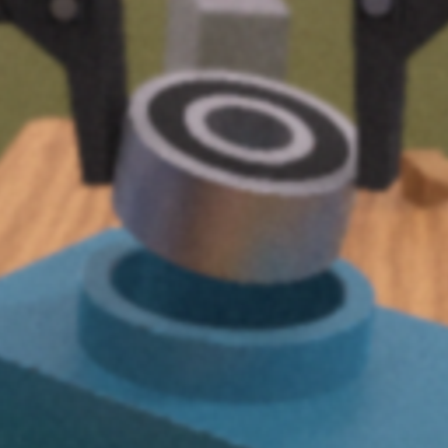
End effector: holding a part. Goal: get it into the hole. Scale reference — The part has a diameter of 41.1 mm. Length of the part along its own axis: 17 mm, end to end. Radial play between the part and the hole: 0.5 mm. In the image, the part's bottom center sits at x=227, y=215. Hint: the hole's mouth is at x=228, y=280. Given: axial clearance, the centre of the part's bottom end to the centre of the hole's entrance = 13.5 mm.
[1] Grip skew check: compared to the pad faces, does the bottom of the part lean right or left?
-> Left

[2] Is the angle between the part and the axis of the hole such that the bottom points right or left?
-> Left

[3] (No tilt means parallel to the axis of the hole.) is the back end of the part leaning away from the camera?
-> no

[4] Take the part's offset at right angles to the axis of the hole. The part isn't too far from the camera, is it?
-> No, it isn't.

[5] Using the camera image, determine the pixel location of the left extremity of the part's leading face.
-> x=111, y=191

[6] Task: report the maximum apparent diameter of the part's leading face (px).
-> 237 px

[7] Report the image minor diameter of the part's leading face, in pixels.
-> 118 px

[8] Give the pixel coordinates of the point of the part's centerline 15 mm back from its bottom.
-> x=246, y=139

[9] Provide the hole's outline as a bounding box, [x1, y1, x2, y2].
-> [110, 237, 345, 328]

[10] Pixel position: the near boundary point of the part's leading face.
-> x=219, y=277

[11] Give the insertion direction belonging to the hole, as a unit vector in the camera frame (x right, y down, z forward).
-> [-0.04, 0.92, 0.39]

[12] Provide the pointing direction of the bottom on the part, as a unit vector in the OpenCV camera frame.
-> [-0.16, 0.82, 0.55]

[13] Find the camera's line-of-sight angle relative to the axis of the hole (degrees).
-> 68 deg

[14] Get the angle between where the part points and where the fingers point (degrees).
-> 23 deg

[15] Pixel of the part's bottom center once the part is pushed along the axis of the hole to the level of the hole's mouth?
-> x=221, y=287
